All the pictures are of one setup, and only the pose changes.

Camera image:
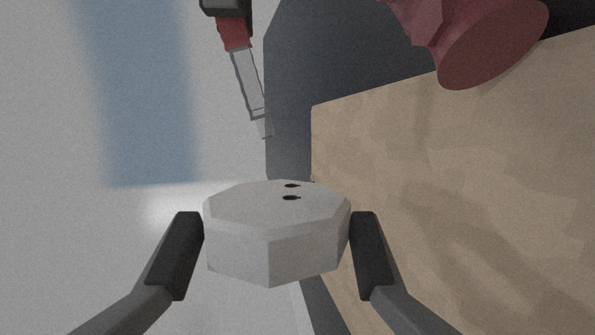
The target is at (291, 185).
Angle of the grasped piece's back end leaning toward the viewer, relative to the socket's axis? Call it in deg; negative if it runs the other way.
8.5

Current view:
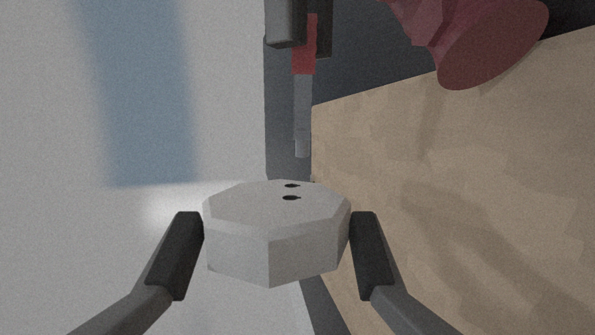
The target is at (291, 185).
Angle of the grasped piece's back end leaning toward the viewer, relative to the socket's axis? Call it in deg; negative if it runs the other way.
9.9
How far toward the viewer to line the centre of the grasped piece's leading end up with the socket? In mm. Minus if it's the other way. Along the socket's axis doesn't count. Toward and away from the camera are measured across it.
5

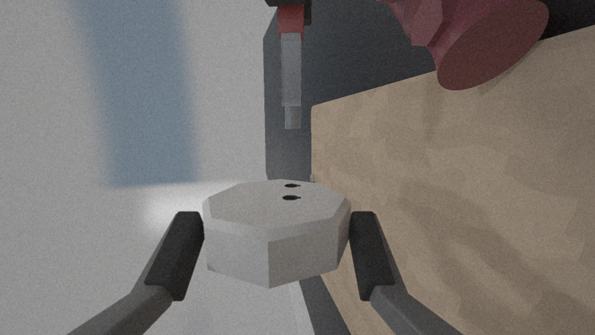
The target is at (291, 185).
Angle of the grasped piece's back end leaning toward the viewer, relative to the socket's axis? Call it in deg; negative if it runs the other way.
1.4
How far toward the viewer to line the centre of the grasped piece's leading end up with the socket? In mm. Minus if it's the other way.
-1

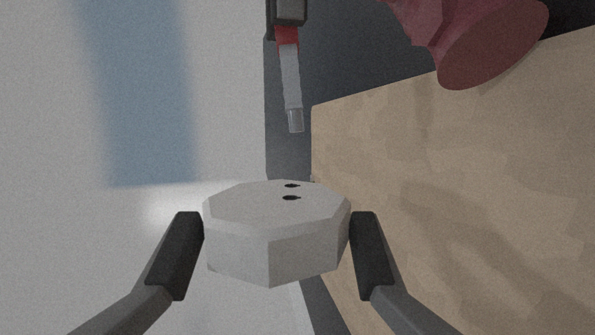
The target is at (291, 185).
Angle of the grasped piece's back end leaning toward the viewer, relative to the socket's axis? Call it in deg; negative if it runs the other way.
-10.2
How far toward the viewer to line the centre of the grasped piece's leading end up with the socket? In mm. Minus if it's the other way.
2

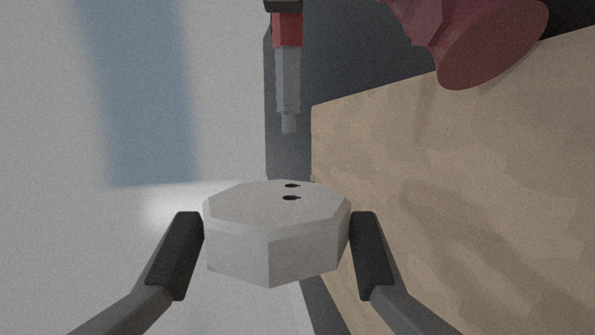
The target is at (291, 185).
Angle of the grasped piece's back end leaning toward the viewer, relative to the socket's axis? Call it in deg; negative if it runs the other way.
8.0
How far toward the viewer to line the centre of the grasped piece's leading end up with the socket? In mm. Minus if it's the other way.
7

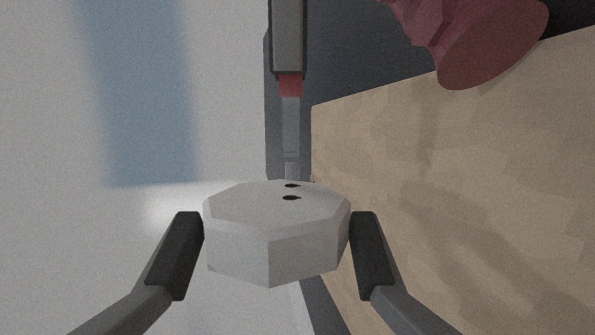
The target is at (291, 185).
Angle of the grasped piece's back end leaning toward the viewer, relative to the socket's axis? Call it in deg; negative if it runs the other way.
0.0
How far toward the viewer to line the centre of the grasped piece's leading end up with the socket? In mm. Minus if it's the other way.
0

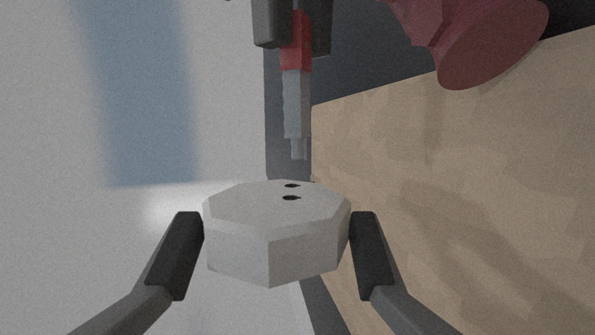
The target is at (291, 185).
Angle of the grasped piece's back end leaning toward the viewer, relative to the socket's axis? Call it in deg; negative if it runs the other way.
-1.7
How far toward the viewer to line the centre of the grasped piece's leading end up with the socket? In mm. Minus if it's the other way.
-3
